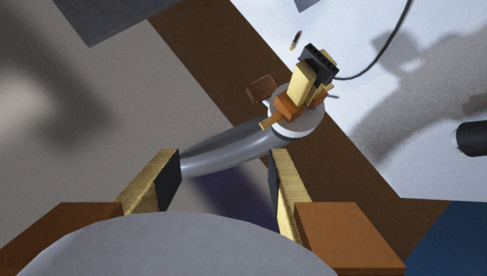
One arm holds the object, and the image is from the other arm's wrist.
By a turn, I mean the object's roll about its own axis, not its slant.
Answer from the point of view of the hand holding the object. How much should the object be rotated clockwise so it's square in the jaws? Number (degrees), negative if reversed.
-8
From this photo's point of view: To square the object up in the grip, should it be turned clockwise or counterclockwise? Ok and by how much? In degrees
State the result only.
Clockwise, 8°
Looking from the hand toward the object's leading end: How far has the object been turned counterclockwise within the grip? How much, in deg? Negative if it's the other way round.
-8
